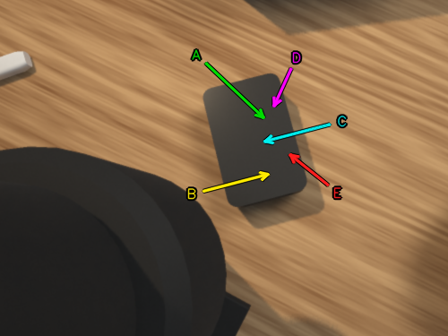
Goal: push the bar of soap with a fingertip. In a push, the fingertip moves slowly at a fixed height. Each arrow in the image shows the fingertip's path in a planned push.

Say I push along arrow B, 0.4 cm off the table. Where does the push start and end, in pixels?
From [203, 191] to [268, 174]

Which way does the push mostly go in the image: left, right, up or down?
right

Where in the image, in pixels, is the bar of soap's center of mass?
[255, 142]

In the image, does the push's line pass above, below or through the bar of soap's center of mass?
Below it

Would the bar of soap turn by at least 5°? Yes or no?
Yes
